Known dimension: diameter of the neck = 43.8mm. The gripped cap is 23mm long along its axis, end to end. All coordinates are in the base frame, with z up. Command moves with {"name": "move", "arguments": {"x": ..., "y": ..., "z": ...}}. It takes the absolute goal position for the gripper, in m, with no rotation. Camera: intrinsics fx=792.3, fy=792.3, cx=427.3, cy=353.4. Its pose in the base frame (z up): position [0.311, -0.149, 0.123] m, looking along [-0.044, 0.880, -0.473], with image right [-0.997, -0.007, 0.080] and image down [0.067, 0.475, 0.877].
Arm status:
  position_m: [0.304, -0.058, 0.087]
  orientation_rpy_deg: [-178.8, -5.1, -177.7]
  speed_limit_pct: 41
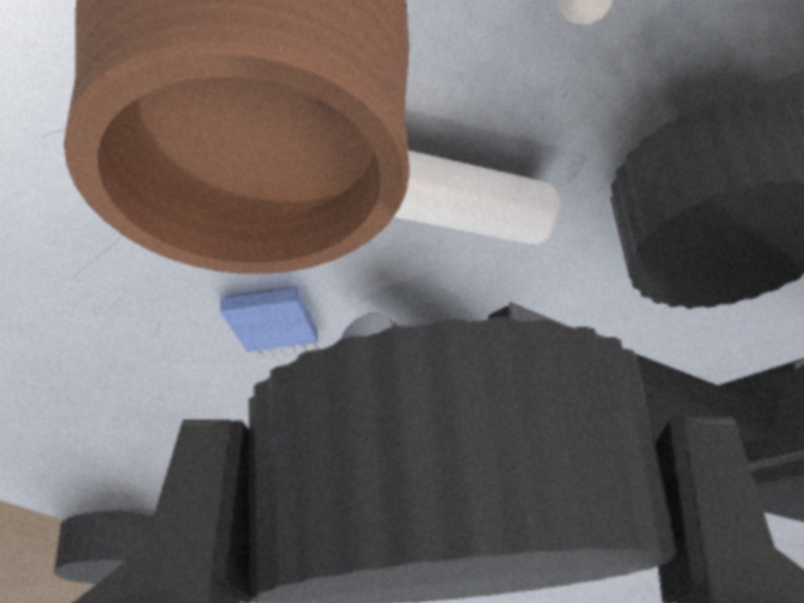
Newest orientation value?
[-178.8, -5.1, -177.7]
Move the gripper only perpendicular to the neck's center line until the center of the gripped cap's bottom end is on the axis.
{"name": "move", "arguments": {"x": 0.328, "y": -0.069, "z": 0.087}}
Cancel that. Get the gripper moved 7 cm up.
{"name": "move", "arguments": {"x": 0.304, "y": -0.058, "z": 0.157}}
